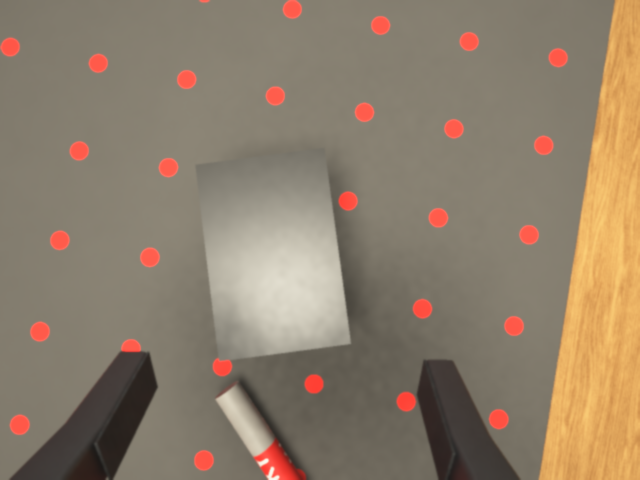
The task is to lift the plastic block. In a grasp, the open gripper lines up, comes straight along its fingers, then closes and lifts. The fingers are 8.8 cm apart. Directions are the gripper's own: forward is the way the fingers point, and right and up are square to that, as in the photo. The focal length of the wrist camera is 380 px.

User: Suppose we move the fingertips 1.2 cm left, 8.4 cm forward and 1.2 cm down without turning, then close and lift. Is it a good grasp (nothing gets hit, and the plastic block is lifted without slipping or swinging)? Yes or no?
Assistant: Yes

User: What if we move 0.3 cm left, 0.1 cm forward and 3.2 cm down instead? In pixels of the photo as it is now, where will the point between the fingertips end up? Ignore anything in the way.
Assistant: (281, 435)

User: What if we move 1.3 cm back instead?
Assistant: (282, 406)

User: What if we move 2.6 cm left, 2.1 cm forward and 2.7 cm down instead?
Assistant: (229, 380)

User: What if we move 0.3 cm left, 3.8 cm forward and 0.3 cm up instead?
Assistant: (288, 297)

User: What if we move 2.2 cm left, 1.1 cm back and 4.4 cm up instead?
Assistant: (193, 278)

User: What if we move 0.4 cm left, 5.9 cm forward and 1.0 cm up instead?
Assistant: (290, 257)

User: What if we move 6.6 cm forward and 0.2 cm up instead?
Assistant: (299, 265)
